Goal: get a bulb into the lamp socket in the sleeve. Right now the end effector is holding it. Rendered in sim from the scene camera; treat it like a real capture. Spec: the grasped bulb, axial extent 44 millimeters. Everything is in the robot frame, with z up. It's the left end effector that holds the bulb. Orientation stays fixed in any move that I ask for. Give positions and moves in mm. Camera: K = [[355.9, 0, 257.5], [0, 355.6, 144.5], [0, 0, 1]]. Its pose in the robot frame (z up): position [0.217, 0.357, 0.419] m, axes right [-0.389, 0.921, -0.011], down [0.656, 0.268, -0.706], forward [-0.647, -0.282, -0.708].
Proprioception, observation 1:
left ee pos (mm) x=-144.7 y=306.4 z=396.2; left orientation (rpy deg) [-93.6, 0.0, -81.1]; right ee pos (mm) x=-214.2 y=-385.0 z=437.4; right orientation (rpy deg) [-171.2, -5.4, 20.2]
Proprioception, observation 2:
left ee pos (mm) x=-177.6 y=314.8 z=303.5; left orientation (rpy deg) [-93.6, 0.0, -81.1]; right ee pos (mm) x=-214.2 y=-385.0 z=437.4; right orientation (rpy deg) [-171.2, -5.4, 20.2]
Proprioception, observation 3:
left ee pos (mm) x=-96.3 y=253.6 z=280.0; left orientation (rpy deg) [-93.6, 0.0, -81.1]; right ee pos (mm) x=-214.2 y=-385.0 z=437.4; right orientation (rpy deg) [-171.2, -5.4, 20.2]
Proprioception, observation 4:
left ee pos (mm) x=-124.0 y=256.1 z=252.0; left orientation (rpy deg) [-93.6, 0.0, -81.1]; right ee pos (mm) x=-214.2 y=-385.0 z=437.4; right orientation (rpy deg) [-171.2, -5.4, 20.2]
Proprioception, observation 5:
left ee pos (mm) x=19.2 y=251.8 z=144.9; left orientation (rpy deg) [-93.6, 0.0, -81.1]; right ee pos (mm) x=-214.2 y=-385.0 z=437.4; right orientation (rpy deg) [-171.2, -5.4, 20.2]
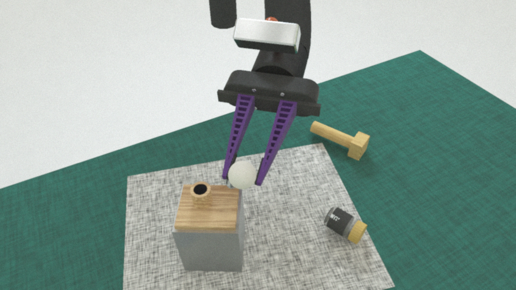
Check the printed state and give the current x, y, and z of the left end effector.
x=19.2 y=251.8 z=144.9

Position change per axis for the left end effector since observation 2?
x=196.8 y=-63.0 z=-158.6

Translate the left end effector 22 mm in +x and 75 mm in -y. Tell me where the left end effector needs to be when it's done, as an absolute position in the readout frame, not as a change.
x=41.2 y=176.8 z=144.9
